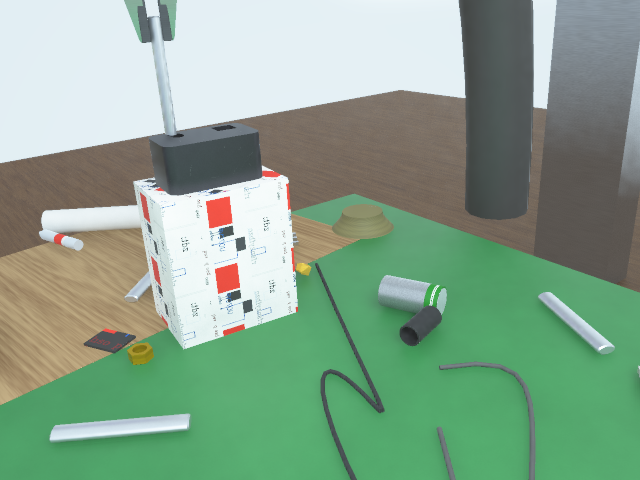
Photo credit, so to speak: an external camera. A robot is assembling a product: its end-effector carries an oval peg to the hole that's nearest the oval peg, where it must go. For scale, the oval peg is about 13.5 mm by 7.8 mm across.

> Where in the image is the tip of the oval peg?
(171, 134)

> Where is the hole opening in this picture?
(176, 135)

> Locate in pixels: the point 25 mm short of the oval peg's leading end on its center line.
(166, 101)

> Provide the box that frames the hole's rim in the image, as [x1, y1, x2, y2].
[169, 133, 183, 137]

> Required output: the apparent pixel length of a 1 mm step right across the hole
1.4

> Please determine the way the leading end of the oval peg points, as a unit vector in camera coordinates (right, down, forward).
[0.05, 0.92, 0.38]

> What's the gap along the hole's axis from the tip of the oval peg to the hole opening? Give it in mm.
0.7 mm

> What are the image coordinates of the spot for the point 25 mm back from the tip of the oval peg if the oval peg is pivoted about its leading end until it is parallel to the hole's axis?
(166, 101)

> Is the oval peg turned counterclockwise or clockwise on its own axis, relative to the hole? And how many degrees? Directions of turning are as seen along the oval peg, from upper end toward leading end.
4.7° counterclockwise

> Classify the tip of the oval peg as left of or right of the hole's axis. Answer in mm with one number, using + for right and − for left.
-4.0

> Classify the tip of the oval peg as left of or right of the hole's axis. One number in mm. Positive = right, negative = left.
-4.0

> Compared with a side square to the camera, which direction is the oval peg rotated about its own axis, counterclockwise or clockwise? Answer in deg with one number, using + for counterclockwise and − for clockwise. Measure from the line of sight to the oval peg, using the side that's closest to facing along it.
20.6

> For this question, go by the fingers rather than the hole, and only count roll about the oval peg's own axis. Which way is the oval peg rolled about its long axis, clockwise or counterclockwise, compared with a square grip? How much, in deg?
20.4° counterclockwise
